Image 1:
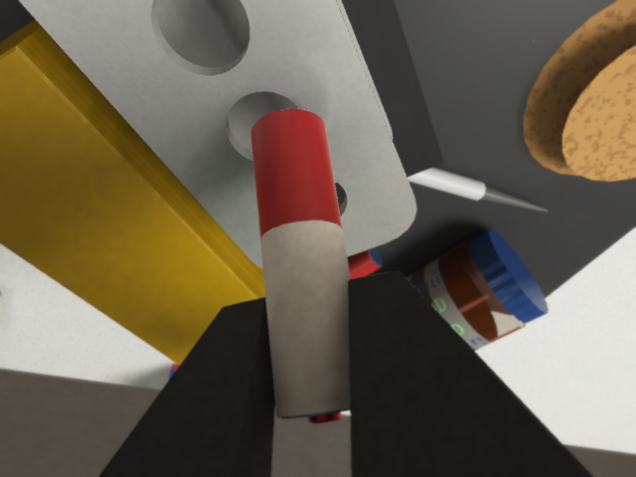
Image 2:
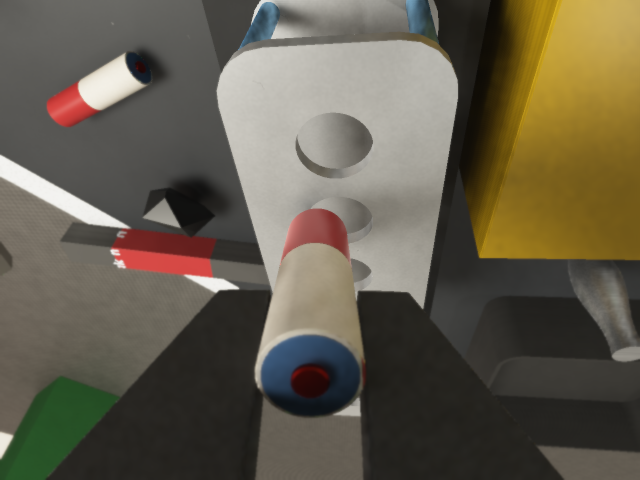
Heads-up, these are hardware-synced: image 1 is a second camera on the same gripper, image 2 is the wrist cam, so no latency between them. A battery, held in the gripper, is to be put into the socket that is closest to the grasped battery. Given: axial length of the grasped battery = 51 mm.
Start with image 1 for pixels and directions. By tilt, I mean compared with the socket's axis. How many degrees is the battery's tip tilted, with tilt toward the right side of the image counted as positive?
-7.8°
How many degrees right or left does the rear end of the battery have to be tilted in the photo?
7.8° left.
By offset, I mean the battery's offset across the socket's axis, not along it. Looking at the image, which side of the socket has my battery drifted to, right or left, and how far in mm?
Right, 4.3 mm
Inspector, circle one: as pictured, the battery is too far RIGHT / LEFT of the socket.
Right
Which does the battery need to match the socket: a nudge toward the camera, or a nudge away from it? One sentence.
It needs a nudge away from the camera.
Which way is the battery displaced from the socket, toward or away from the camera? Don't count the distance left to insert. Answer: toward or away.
toward
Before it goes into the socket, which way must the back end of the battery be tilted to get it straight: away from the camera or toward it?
The back end must be tilted 24.9° toward the camera.
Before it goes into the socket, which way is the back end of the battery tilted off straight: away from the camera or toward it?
The back end is tilted 24.9° away from the camera.
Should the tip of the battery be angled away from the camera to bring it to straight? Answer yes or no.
yes
